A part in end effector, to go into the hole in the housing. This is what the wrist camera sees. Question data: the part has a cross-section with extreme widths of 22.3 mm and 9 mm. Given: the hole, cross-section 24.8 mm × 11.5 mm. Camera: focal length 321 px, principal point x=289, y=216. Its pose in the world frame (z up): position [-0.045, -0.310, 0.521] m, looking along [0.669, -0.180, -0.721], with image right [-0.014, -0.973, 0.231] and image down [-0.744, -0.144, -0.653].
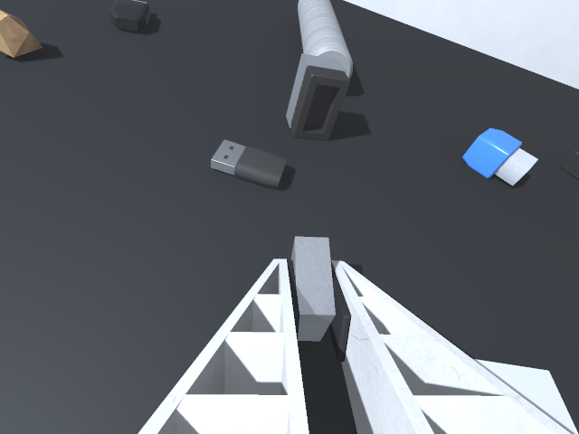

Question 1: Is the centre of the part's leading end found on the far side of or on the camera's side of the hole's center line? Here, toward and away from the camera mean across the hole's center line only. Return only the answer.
camera's side
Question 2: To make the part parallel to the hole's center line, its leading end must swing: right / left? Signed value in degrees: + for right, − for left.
-10
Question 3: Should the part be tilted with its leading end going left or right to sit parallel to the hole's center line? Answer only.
left
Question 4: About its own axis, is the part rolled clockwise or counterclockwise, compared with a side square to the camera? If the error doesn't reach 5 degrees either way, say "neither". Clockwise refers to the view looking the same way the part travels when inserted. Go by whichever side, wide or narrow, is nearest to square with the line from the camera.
clockwise
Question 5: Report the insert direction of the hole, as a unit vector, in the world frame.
[0.99, 0.16, 0.00]
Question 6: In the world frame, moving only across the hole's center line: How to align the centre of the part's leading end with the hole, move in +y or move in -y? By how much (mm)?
23.8 mm -y
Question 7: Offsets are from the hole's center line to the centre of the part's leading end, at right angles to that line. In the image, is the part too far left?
Yes
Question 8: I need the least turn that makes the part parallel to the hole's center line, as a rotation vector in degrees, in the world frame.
[-1, 6, 8]
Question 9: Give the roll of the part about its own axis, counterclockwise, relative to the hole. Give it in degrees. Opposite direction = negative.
9
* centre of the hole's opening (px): x=320, y=110
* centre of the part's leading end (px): x=306, y=256
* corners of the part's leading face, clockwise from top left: x=294, y=236, x=328, y=237, x=316, y=274, x=288, y=273
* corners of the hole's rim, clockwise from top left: x=316, y=84, x=340, y=87, x=323, y=134, x=302, y=131
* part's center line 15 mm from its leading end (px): x=308, y=306
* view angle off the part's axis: 61 degrees
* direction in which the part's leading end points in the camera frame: [-0.01, -0.81, 0.58]
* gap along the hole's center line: 80.8 mm
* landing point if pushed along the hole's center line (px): x=269, y=107
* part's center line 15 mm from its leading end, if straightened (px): x=318, y=304
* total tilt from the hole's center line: 10 degrees
